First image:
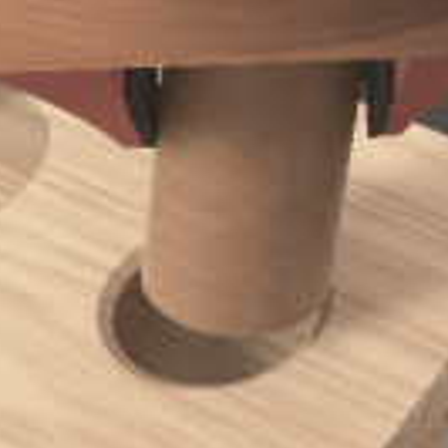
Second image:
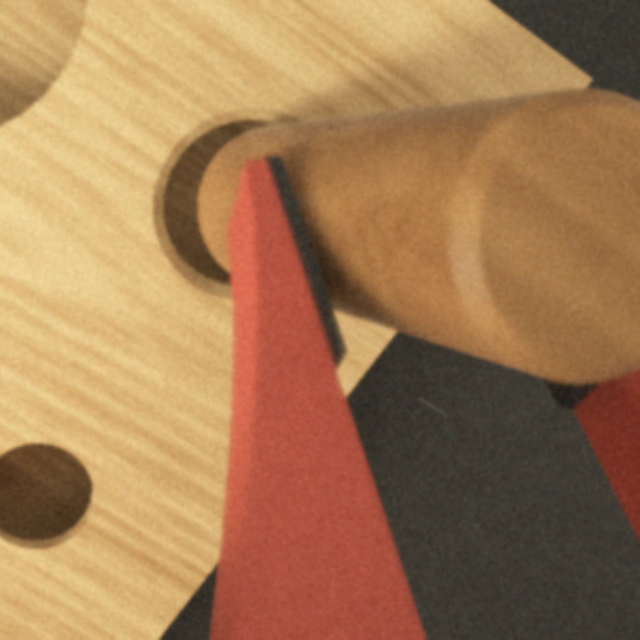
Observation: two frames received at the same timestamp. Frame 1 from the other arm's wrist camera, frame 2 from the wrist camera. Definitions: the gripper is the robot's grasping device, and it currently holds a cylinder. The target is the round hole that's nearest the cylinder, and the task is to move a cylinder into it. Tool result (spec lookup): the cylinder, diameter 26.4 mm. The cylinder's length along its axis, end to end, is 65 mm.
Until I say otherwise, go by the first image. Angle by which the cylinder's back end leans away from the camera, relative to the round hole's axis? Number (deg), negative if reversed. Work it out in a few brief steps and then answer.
If it were straight, the cylinder would be seen about 45° from end-on
It's seen about 53° from end-on
Its back end leans 53 - 45 = 8° away from the camera, so its tip points towards the camera
Answer: +8
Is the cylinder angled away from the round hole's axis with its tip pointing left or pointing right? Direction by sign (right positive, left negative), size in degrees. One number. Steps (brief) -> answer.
Tip at (235, 285)
30 mm back along its center line: (259, 105)
If it were straight, that would be at (229, 123)
The difference has a component of 31.7 px right
At about 7.66 px/mm, that's 31.7 / 7.66 = 4.1 mm
Its back end leans asin(4.1 / 30) = 8° that way, so its tip points left
Answer: -8
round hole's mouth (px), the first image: (216, 300)
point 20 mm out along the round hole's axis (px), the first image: (211, 195)
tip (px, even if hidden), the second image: (270, 206)
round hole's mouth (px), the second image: (250, 206)
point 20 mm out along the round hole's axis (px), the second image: (290, 232)
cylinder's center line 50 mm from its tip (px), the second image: (478, 226)
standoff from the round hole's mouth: 2.4 mm
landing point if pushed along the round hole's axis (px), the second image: (266, 203)
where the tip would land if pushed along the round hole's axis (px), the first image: (236, 297)
